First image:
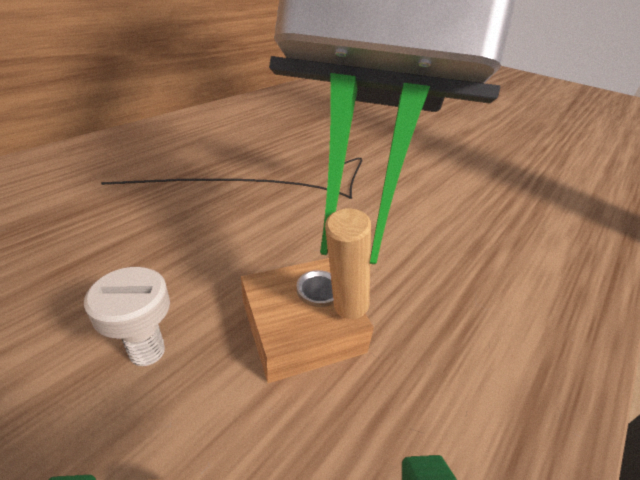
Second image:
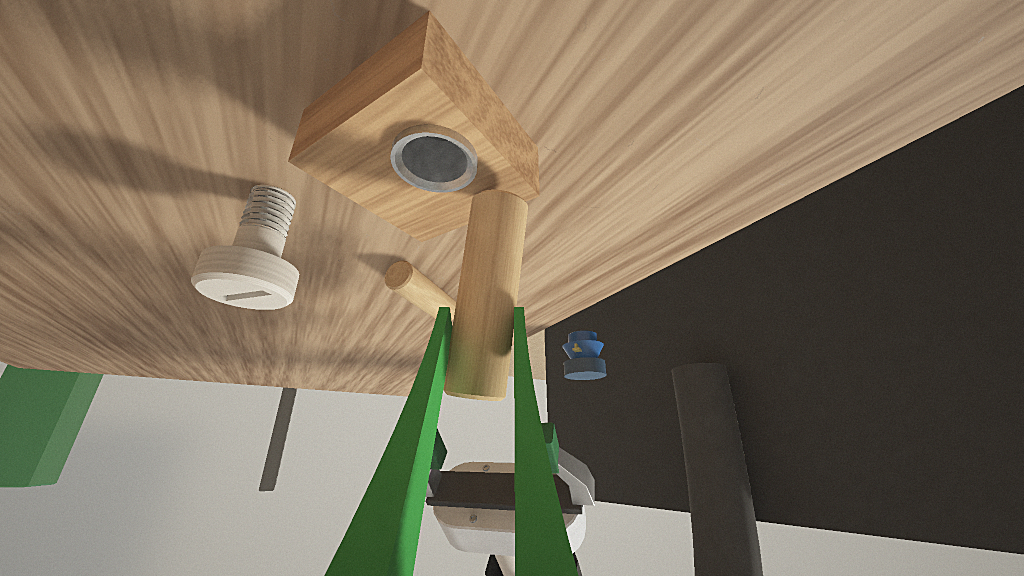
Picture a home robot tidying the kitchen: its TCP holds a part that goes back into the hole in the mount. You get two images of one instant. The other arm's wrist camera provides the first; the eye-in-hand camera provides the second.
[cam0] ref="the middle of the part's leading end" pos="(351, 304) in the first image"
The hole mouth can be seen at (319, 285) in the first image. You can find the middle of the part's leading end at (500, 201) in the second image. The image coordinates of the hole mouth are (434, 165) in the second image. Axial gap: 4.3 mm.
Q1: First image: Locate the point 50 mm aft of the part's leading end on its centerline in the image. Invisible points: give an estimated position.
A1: (349, 250)

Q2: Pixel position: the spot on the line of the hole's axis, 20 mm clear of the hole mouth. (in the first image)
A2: (321, 262)

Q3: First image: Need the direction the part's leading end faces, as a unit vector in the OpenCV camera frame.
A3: [0.09, 0.66, 0.75]

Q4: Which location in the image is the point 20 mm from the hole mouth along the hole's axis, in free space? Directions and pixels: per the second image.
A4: (429, 214)

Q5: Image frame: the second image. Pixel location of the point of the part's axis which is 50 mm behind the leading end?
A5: (482, 336)

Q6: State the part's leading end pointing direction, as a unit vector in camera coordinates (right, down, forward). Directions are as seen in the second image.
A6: [0.12, -0.97, 0.22]

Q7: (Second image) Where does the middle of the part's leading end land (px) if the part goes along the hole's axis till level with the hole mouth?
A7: (500, 191)

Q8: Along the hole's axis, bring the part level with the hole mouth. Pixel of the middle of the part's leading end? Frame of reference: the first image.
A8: (350, 309)

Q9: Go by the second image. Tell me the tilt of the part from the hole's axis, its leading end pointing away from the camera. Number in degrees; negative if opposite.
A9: -13

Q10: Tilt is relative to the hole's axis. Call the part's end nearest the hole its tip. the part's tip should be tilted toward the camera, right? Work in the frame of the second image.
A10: no

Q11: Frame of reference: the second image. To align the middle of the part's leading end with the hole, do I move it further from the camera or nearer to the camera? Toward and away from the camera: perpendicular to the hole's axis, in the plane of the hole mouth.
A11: Nearer

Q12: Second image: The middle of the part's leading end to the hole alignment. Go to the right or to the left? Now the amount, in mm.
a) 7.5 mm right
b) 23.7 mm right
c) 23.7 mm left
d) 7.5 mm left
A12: c

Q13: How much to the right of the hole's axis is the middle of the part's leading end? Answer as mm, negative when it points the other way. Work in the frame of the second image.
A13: 23.7

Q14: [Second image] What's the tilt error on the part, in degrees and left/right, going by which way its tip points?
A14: 5° right

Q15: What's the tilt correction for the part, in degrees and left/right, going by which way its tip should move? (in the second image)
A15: 5° left

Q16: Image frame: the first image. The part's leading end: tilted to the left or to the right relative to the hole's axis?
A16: Right

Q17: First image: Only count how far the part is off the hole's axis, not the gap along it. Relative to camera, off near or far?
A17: Near
